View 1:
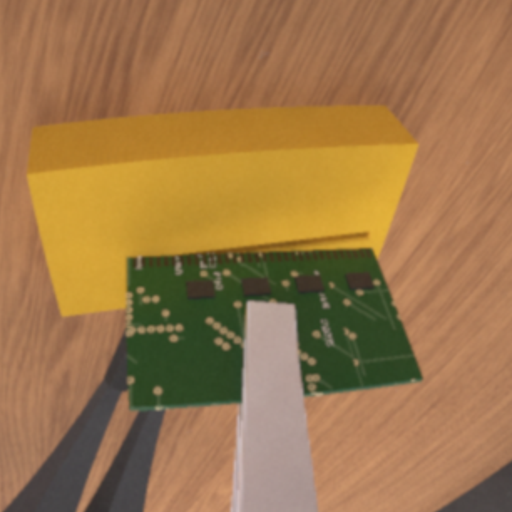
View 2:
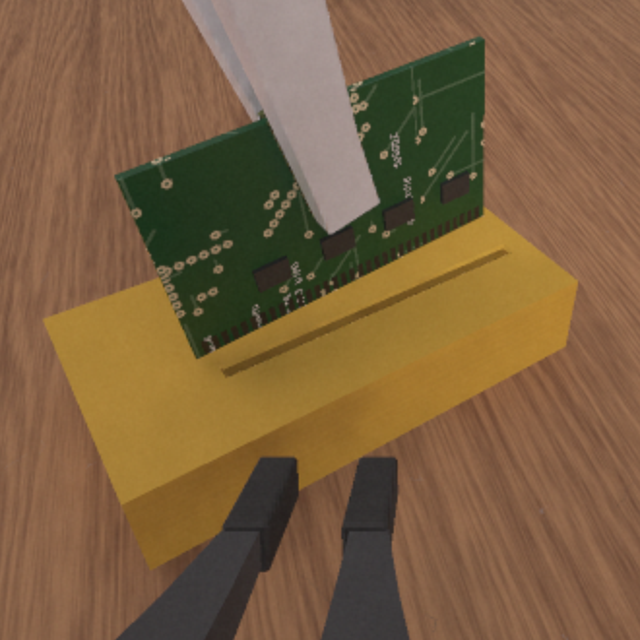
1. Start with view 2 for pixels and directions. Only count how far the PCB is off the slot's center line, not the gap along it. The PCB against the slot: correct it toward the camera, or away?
toward the camera
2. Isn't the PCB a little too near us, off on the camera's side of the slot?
No
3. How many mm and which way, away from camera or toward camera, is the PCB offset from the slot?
1.7 mm away from the camera.
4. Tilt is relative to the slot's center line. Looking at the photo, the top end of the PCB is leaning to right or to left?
left
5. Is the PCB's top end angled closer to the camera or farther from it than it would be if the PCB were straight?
It's angled closer to the camera.
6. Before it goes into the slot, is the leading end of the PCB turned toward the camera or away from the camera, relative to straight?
away
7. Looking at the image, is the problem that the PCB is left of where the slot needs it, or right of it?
It's left of it.
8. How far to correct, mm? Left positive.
-5.9 mm
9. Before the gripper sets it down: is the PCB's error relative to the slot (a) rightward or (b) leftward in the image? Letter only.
b
